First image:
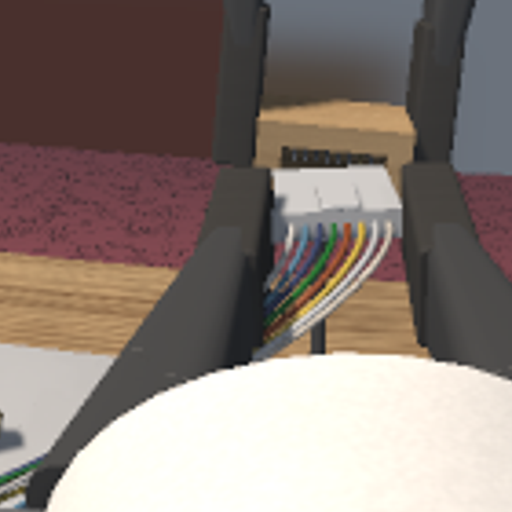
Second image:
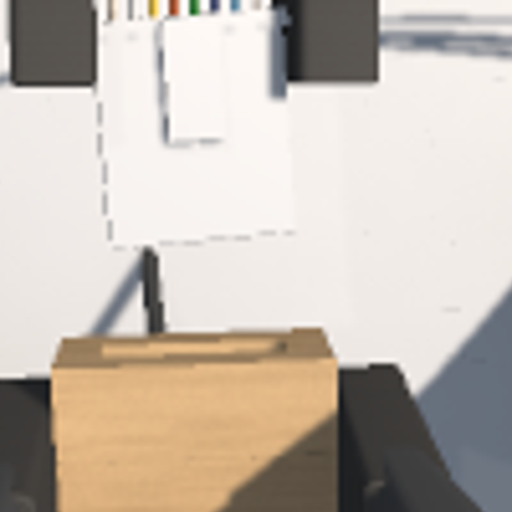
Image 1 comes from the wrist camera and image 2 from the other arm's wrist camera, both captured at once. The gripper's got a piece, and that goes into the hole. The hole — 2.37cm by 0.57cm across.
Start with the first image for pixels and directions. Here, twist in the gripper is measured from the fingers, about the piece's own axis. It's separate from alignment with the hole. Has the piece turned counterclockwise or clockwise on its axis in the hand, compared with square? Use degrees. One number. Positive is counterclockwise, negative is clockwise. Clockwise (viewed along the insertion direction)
0
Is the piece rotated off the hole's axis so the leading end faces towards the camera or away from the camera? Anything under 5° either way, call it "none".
none
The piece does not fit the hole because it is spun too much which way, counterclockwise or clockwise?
counterclockwise
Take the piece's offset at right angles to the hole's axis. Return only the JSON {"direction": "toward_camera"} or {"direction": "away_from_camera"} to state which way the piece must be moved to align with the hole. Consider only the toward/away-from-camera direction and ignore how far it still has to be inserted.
{"direction": "away_from_camera"}
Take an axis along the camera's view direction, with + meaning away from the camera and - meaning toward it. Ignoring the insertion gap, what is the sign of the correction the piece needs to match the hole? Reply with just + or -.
+
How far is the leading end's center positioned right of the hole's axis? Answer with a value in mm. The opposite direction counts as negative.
-1.3
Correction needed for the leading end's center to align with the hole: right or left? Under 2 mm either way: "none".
none
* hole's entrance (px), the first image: [333, 163]
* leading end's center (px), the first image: [328, 179]
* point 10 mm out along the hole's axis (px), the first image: [335, 178]
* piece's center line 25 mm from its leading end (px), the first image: [339, 220]
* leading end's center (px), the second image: [201, 238]
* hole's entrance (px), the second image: [192, 348]
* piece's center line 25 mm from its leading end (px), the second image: [186, 38]
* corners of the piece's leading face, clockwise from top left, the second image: [108, 243], [287, 225], [295, 232], [111, 251]
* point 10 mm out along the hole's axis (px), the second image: [190, 271]
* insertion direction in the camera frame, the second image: [0.03, 0.99, 0.13]
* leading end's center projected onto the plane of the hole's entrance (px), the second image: [205, 349]
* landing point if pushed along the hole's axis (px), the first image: [326, 157]
